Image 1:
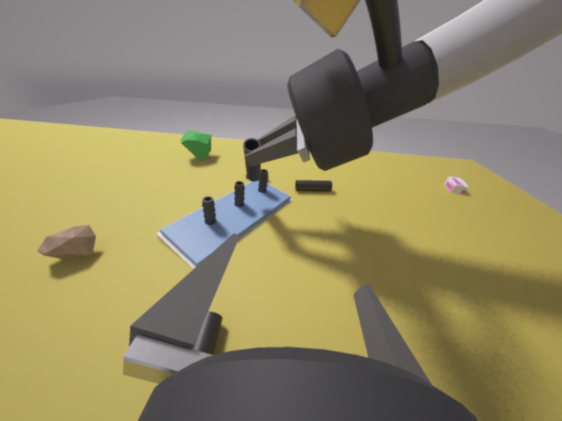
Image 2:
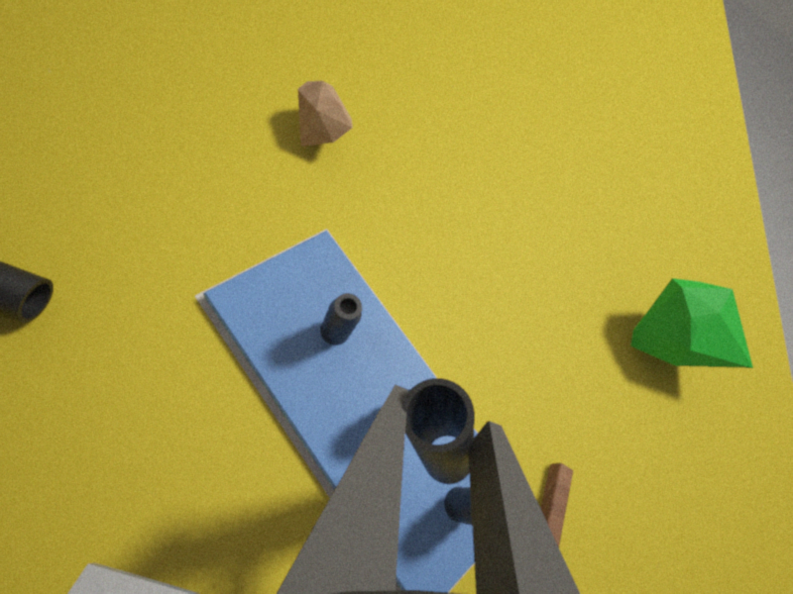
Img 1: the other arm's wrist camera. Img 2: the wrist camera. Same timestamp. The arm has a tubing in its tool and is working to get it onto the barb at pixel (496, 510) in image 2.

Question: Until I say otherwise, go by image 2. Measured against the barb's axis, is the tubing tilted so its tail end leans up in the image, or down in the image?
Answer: Up

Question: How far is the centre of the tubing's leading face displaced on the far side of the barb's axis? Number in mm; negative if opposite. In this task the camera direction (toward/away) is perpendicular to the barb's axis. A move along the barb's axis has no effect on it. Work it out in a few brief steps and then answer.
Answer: Image 2: leading end at (448, 457), barb at (496, 510)
Image 1: leading end at (253, 175), barb at (264, 170)
Let g be the gap along the axis, d the offset away from image 2's camera, and s the offset downward in image 2
s ≈ -14.9 mm
In image 2 it looks -15.9 mm out along the axis: 0.48 g + 0.87 d + 0.09 s = -15.9
In image 1 it looks -6.9 mm out along the axis: 0.87 g + 0.49 d + 0.09 s = -6.9
Solving: g = 4.4 mm, d = -19.2 mm
=> -19.2

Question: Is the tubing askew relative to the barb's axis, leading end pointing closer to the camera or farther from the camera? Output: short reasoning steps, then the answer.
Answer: Leading end at (448, 457)
50 mm back along its center line: (437, 415)
If it were straight, that would be at (538, 450)
The difference has a component of 88.9 px closer to the camera
At about 4.17 px/mm, that's 88.9 / 4.17 = 21.3 mm
Its tail end leans asin(21.3 / 50) = 25° that way, so its leading end points farther from the camera
=> Farther
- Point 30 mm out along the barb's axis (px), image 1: (266, 147)
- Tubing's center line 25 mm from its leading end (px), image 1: (253, 162)
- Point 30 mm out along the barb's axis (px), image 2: (552, 519)
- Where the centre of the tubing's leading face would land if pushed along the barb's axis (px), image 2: (442, 457)
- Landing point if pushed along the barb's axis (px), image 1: (253, 179)

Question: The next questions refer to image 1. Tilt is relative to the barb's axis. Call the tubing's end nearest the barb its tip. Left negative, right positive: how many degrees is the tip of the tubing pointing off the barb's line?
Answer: 3°

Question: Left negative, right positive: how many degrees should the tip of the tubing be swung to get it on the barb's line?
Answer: -3°
